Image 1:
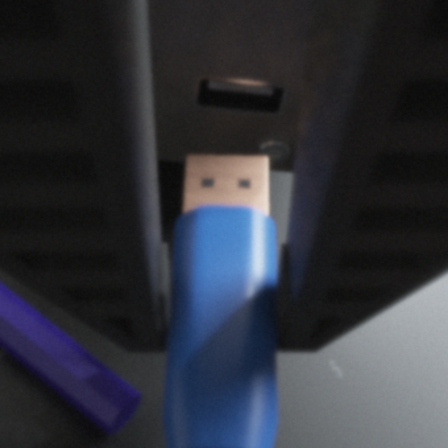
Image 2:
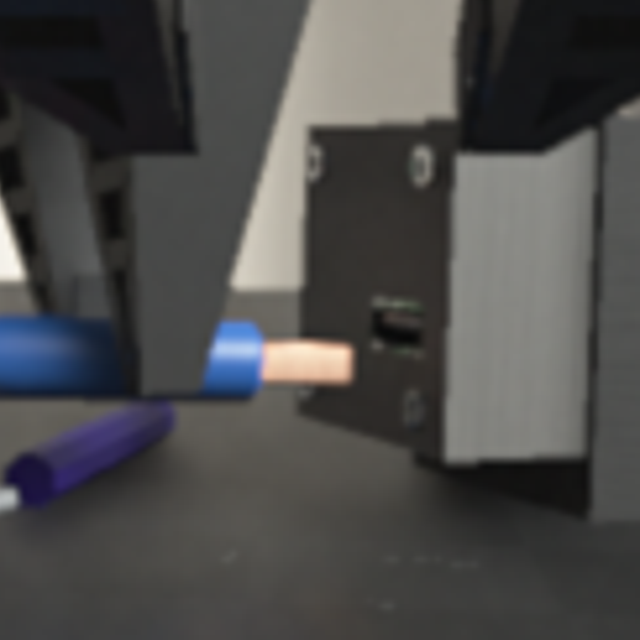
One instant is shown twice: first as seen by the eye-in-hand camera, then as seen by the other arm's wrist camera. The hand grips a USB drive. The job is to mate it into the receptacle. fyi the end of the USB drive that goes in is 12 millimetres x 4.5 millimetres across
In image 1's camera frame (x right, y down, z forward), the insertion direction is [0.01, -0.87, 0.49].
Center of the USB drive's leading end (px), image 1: (226,165)
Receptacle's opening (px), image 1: (240,96)
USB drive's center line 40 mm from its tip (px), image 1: (220,401)
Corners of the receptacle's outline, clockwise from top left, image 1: (200,78), (285,87), (278,114), (195,105)
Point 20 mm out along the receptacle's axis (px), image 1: (240,200)
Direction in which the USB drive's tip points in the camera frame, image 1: [0.03, -0.85, 0.52]
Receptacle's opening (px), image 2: (397,327)
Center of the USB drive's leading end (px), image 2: (327,365)
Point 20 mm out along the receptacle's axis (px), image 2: (257,327)
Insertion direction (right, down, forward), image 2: [0.89, 0.03, 0.45]
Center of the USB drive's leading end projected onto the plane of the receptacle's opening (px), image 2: (391,364)
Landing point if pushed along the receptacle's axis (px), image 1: (226,120)

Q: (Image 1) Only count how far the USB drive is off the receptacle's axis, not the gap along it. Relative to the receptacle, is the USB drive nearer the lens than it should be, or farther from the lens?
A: Farther

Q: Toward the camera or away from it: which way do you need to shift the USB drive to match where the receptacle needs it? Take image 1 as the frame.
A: Toward

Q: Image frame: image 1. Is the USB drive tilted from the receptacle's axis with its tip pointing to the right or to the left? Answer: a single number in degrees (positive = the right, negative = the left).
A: 1

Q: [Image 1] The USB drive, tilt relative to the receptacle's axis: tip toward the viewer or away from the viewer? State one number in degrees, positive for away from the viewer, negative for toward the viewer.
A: 2

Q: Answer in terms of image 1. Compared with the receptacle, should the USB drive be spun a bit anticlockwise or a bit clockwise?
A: clockwise

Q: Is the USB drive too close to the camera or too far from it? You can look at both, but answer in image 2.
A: Too far
